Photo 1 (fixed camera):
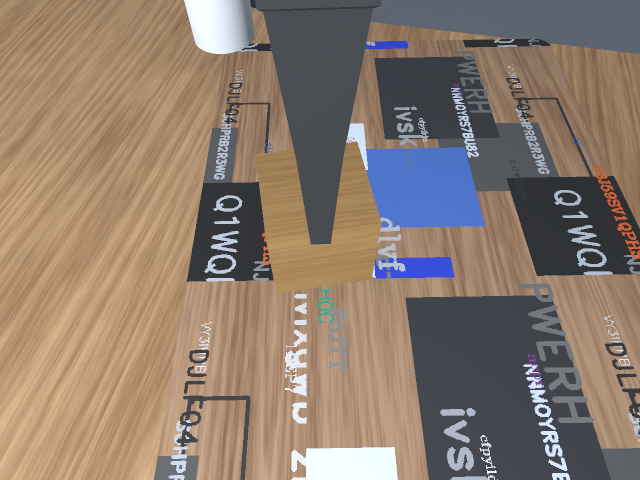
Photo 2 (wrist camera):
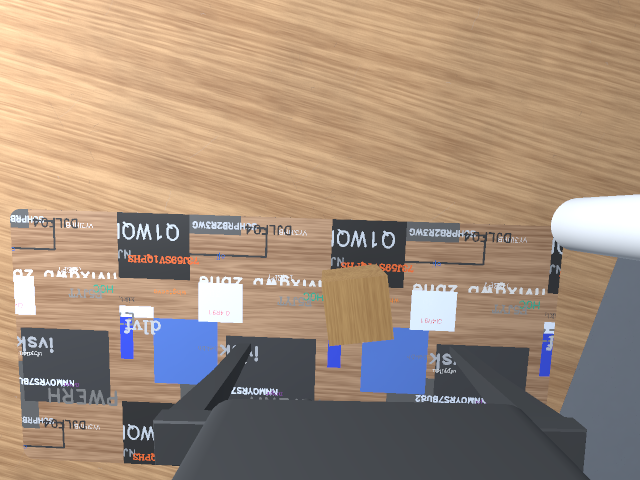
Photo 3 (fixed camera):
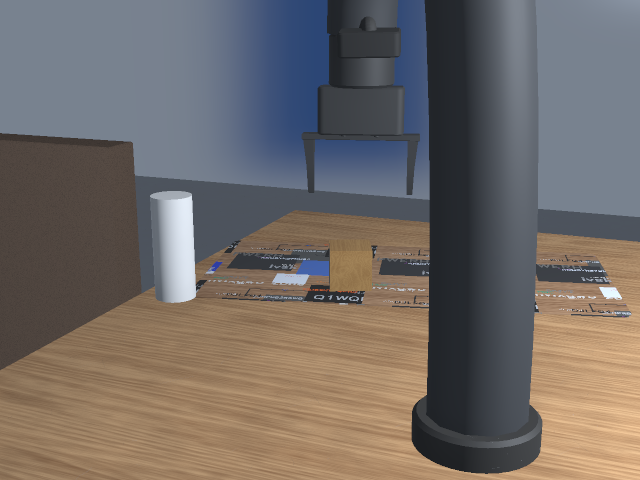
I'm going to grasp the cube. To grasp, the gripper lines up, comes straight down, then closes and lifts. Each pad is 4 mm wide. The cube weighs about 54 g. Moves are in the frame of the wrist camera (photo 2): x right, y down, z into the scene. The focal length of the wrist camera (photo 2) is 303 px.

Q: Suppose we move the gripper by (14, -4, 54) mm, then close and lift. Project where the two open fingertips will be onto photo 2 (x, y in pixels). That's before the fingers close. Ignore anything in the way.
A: (289, 313) and (435, 314)

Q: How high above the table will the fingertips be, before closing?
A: 48 mm

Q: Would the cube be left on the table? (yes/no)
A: yes

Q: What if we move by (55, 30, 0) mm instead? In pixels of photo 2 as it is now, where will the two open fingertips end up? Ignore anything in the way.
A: (361, 407) and (561, 411)

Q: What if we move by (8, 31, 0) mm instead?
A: (266, 409) and (465, 413)

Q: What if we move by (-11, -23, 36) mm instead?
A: (247, 288) and (406, 290)

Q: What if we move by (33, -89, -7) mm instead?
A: (316, 165) and (525, 166)
